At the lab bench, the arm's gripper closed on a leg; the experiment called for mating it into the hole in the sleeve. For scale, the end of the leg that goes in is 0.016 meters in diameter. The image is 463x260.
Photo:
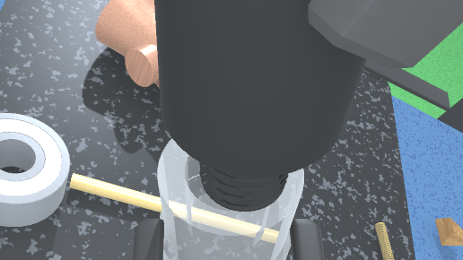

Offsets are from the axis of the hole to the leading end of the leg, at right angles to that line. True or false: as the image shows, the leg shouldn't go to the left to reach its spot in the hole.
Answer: False
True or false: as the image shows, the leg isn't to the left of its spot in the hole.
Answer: True
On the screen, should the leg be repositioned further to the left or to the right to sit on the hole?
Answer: It should be repositioned further to the left.
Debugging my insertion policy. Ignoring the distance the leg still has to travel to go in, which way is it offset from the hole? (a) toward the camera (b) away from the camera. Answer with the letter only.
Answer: a
